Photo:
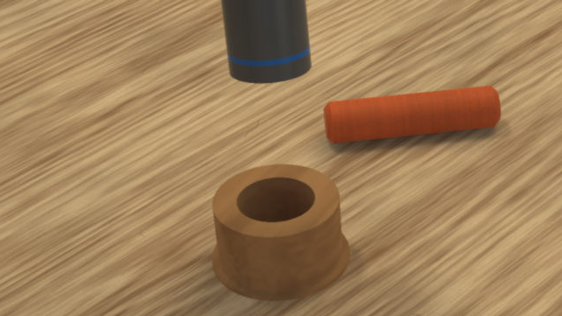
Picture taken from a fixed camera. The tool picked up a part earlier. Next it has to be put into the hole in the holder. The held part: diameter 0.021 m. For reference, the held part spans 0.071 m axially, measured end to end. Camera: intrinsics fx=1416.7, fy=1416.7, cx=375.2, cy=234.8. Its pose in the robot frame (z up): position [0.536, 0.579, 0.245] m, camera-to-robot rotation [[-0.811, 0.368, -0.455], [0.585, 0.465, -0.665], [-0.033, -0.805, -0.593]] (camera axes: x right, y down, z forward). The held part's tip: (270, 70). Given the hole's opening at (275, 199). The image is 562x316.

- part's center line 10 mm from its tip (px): (266, 32)
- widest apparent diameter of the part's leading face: 82 px
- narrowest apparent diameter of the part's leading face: 27 px
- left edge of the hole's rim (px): (236, 202)
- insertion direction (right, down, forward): [0.03, 0.80, 0.59]
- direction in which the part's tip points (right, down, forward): [0.06, 0.90, 0.44]
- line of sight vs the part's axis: 71°
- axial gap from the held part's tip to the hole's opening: 45.5 mm
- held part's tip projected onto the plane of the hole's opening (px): (283, 215)
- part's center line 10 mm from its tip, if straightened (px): (267, 35)

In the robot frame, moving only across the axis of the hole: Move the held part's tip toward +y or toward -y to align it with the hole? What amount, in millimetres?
7.9 mm -y

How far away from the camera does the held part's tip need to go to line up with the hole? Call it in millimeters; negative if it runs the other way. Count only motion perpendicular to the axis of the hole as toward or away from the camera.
8.1

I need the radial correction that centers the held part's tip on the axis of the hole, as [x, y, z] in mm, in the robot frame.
[-2.6, -7.9, 0.0]

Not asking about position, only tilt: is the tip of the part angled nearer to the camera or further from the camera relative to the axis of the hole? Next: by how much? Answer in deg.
10° nearer

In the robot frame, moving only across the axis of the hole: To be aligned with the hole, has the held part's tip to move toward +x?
no

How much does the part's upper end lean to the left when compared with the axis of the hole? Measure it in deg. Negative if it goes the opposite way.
1
